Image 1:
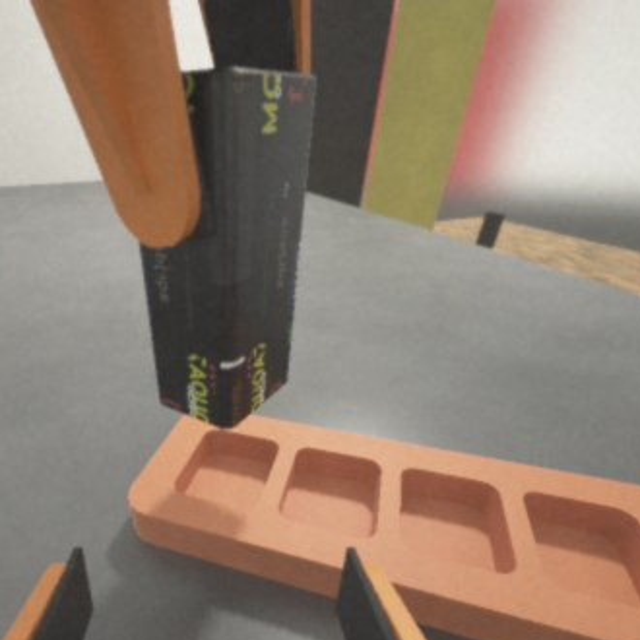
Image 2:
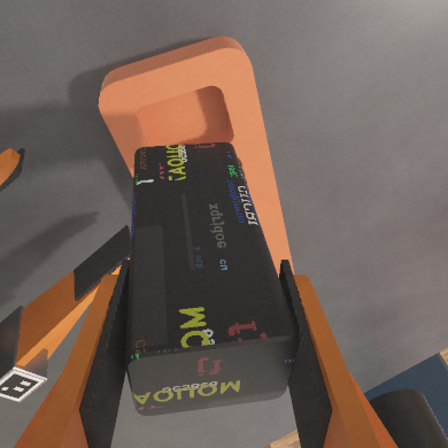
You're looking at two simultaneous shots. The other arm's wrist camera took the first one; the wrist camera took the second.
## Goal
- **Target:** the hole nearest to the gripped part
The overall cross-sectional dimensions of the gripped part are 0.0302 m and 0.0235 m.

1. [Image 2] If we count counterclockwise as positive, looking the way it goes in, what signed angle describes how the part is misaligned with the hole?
-16°
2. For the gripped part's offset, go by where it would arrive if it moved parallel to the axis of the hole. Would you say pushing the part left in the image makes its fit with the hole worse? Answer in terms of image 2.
Yes
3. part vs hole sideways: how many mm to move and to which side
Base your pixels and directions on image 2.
3 mm, right
